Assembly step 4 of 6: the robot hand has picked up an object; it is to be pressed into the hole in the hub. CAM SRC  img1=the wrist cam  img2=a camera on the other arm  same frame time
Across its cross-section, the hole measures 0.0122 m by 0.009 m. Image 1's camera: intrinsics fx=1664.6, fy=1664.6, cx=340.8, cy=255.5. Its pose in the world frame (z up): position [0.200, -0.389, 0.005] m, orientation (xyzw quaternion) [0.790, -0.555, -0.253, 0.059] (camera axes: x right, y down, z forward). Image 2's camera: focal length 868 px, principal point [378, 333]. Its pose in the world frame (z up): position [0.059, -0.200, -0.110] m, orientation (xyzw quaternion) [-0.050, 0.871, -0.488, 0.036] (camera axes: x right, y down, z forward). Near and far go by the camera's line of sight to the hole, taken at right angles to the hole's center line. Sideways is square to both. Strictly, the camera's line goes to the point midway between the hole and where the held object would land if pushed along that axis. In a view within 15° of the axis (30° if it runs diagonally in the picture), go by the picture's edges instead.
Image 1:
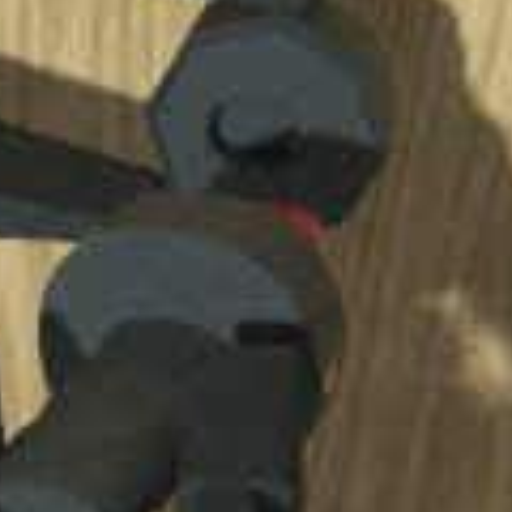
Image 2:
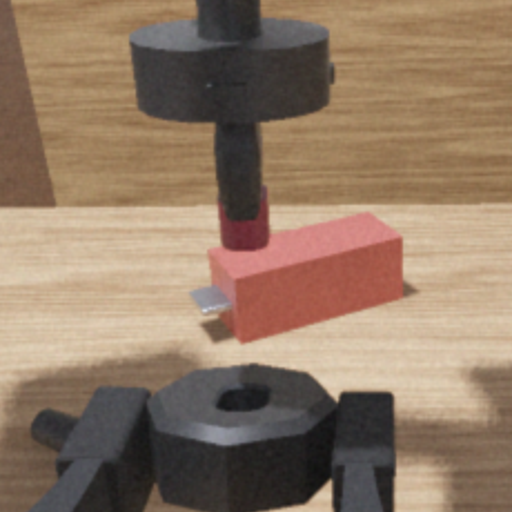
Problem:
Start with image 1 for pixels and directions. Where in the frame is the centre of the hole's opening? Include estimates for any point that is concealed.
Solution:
[250, 136]
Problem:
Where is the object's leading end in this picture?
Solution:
[279, 233]
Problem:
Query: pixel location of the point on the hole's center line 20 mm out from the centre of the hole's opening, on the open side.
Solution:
[224, 194]
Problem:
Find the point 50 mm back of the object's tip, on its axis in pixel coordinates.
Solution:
[125, 425]
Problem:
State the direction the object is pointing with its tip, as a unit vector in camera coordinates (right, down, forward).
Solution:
[0.28, -0.40, 0.87]
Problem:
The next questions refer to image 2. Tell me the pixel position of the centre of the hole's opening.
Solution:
[242, 396]
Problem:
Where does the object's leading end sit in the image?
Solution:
[246, 239]
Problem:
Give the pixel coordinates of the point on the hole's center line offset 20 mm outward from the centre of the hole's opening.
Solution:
[238, 292]
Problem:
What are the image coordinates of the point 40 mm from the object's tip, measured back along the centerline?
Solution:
[229, 9]
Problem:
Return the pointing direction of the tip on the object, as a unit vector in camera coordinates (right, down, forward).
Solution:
[0.00, 0.88, 0.47]
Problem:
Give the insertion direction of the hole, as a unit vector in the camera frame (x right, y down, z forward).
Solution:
[-0.01, 0.95, 0.32]
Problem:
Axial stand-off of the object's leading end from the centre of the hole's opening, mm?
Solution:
27.6 mm
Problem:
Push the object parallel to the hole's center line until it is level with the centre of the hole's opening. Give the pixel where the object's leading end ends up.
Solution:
[251, 379]
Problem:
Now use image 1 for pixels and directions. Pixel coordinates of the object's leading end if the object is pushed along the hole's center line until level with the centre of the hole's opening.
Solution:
[309, 149]
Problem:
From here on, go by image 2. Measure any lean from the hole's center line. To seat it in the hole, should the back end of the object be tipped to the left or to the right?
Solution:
right
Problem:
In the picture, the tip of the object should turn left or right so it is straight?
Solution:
left
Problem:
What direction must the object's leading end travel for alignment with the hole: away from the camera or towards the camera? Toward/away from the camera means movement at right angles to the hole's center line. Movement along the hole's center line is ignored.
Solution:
Towards
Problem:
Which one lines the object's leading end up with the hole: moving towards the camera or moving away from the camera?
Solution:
Towards
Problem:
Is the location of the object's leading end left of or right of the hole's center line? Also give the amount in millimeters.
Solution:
Right, 1.7 mm
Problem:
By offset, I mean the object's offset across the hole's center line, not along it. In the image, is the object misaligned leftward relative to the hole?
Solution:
No
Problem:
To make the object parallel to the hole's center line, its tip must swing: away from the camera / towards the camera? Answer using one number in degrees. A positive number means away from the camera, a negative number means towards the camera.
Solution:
-9.5
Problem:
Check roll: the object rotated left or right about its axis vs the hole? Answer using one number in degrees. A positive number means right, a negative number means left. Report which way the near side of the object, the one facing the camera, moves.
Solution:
5.8
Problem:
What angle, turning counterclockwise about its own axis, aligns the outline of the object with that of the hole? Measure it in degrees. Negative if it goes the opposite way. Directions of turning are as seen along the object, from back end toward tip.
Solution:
-5.8
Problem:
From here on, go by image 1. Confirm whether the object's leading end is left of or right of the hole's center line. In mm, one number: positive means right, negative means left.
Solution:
8.5
